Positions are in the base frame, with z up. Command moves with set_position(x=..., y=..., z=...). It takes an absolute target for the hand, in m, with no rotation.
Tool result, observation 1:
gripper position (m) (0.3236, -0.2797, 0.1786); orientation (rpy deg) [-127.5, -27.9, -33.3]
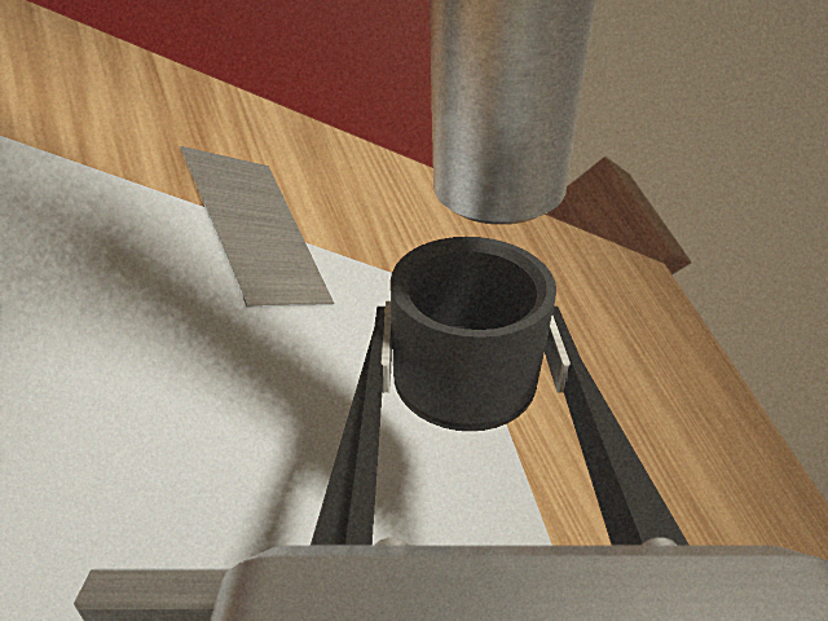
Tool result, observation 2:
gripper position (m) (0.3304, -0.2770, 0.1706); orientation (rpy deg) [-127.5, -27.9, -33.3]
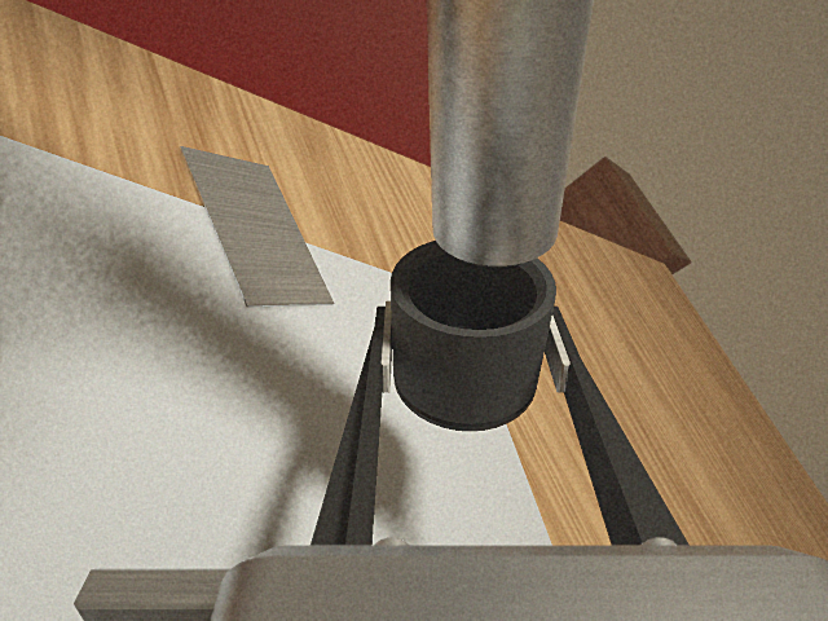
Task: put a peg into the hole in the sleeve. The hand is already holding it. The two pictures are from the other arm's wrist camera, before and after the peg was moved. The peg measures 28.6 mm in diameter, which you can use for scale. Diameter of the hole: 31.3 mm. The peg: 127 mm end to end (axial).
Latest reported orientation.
[-127.5, -27.9, -33.3]
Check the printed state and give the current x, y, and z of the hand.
(0.3304, -0.2770, 0.1706)
